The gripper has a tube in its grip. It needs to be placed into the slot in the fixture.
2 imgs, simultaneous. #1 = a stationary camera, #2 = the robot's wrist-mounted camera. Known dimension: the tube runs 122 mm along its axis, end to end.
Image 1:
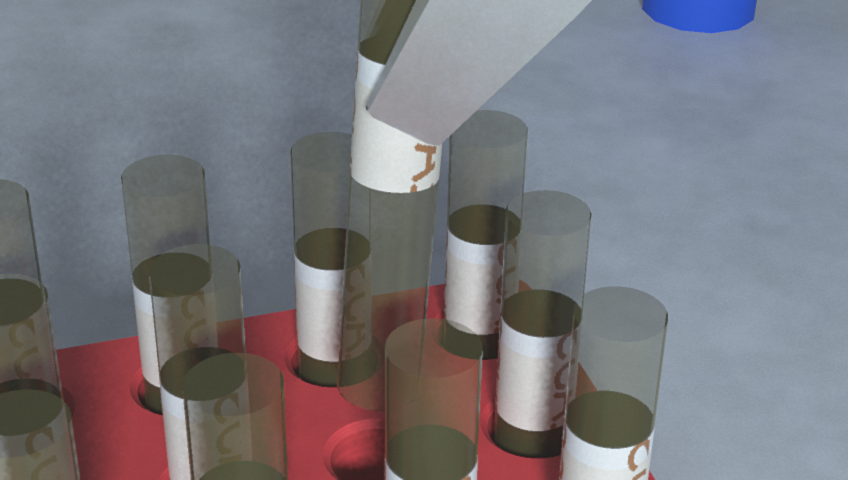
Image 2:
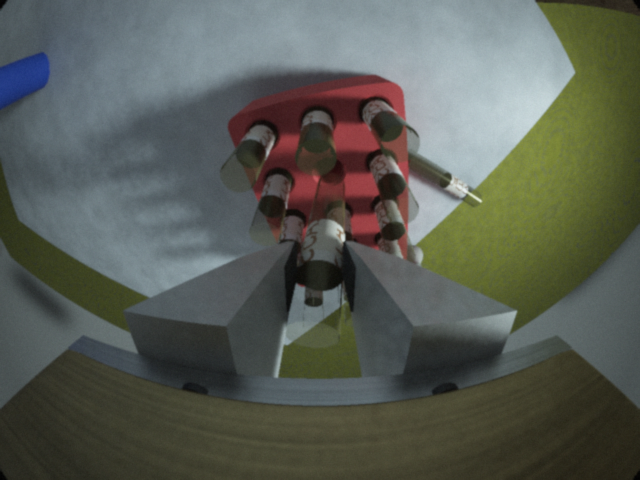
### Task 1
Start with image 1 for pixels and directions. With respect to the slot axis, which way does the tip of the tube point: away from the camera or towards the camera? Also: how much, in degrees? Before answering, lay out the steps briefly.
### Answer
Tip at x=378, y=389
50 mm back along its center line: x=391, y=214
If it were straight, that would be at x=377, y=224
The difference has a component of 10.8 px away from the camera
At about 2.27 px/mm, that's 10.8 / 2.27 = 4.8 mm
Its rear end leans asin(4.8 / 50) = 6° that way, so its tip points towards the camera
=> 6° towards

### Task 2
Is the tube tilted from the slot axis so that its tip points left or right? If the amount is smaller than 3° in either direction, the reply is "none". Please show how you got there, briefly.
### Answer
Tip at x=378, y=389
50 mm back along its center line: x=391, y=214
If it were straight, that would be at x=377, y=224
The difference has a component of 13.7 px right
At about 4.22 px/mm, that's 13.7 / 4.22 = 3.2 mm
Its rear end leans asin(3.2 / 50) = 4° that way, so its tip points left
=> Left

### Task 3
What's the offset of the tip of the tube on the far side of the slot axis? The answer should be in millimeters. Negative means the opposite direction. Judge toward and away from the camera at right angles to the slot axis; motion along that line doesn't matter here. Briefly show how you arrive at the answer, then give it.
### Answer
Image 1: tip at x=378, y=389, slot at x=377, y=453
Image 2: tip at x=331, y=185, slot at x=329, y=171
Let g be the gap along the axis, d the offset away from image 1's camera, and s the offset to the right in image 1
s ≈ 0.2 mm
In image 1 it looks 16.1 mm out along the axis: 0.75 g + 0.66 d = 16.1
In image 2 it looks 1.0 mm across the axis (right is positive): -0.99 d + 0.14 s = 1.0
Solving: g = 22.3 mm, d = -1.0 mm
=> -1.0

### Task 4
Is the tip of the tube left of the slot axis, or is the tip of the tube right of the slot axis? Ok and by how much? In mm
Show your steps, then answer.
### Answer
Tip at x=378, y=389, slot at x=377, y=453
Gap along the axis ≈ 22.3 mm
Pushed straight in, it lands at x=378, y=456
Its miss has a component of 0.6 px right
Scale that way ≈ 3.82 px/mm
Offset = 0.6 / 3.82 = 0.2 mm
=> 0.2 mm right

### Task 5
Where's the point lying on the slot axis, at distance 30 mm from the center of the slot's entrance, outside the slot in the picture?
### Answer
x=377, y=363

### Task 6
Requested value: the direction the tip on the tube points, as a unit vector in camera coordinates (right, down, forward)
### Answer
[-0.08, 0.88, 0.46]

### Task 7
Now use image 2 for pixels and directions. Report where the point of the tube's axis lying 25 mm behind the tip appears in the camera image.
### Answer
x=329, y=201

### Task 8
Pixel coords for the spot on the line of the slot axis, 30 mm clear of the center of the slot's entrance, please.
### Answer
x=330, y=190

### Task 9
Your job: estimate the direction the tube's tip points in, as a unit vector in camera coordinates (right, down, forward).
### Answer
[0.09, -0.63, 0.77]

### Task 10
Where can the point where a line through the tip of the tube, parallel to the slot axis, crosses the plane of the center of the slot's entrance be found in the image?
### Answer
x=330, y=171

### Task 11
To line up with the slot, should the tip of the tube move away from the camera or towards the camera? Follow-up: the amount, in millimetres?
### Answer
0.0 mm

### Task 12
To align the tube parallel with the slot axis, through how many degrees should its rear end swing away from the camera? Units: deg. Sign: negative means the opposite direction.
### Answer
4

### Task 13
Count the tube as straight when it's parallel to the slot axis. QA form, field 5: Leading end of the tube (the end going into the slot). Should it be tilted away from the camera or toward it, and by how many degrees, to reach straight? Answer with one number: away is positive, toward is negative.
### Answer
-4°

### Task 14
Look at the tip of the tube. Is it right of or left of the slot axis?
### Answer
Right
